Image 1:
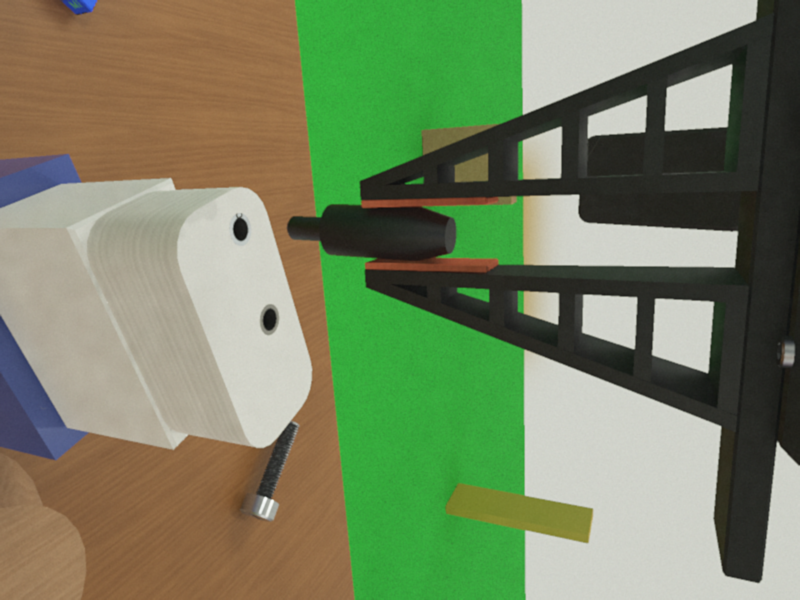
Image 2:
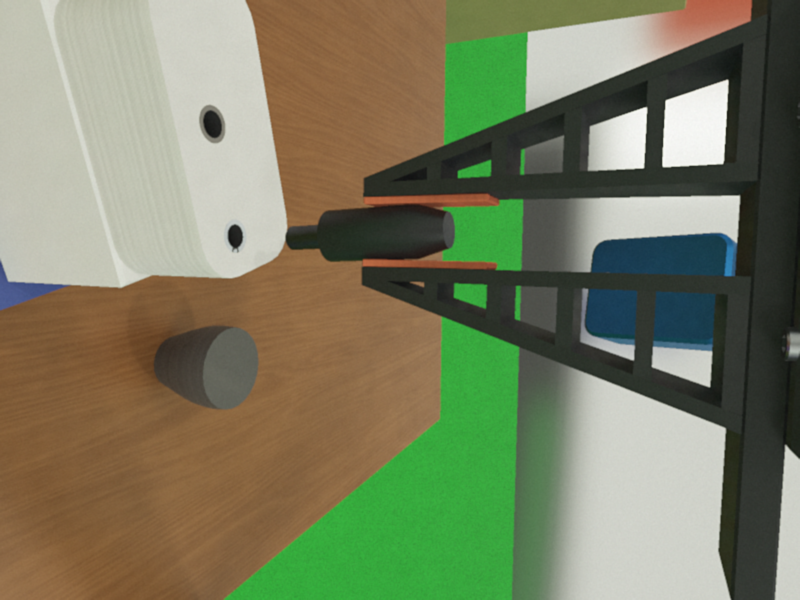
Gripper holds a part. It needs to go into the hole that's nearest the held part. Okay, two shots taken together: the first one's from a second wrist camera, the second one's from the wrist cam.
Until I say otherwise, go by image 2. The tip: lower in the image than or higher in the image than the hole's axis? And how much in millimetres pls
lower, 0.5 mm
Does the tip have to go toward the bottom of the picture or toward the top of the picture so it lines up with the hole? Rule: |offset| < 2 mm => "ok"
ok
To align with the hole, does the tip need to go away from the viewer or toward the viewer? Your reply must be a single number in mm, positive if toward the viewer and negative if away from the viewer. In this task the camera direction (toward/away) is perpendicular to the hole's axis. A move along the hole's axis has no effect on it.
0.6
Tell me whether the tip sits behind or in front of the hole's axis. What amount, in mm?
behind, 0.6 mm
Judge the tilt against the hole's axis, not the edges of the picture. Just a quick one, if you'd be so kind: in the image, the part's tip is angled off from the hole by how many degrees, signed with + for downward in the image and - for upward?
+3°
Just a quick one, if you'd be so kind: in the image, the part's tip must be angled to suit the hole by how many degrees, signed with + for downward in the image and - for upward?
-3°
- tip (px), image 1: (291, 227)
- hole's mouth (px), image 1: (240, 229)
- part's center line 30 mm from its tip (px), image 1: (410, 233)
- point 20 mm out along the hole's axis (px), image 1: (310, 229)
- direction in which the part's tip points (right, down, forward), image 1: [-0.92, -0.09, 0.39]
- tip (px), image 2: (289, 238)
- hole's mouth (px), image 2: (235, 236)
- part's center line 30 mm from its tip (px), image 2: (409, 232)
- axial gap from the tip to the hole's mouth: 15.3 mm
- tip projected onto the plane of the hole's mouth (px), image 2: (237, 238)
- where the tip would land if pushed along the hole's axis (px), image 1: (238, 228)
